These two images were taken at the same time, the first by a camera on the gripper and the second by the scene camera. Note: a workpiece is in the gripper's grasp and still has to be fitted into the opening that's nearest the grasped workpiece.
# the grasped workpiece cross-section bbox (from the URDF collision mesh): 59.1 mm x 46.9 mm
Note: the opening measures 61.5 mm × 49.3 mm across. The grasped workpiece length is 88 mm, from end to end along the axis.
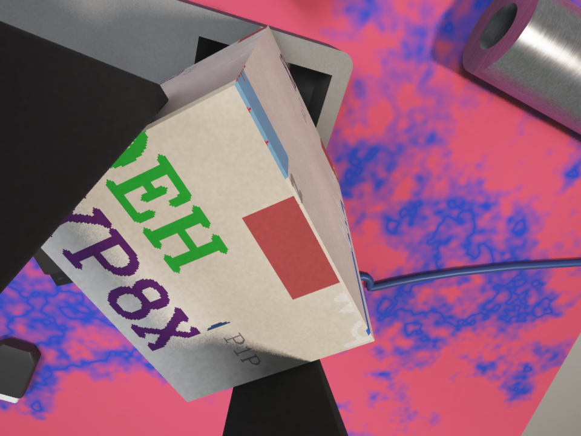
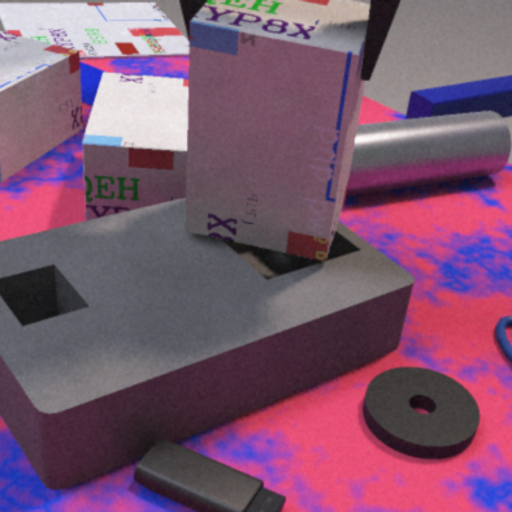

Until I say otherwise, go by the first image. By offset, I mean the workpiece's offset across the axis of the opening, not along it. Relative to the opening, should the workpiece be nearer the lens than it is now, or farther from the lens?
Farther
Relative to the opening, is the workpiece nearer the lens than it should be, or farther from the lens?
Nearer
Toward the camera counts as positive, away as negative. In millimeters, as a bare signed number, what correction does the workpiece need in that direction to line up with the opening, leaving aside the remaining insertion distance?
-3.4
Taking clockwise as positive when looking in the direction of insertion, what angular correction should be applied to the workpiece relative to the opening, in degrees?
42°
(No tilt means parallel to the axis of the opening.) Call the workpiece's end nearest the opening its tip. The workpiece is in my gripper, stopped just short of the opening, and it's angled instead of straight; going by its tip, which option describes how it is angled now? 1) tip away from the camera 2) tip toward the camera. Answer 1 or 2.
2
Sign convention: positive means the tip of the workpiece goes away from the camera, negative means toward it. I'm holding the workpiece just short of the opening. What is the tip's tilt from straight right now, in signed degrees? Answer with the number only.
-3
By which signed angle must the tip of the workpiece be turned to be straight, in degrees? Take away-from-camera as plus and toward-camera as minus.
+3°
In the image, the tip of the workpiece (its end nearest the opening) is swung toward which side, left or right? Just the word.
right
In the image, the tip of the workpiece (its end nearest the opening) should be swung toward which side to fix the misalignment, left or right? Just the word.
left
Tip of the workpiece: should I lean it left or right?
Left.
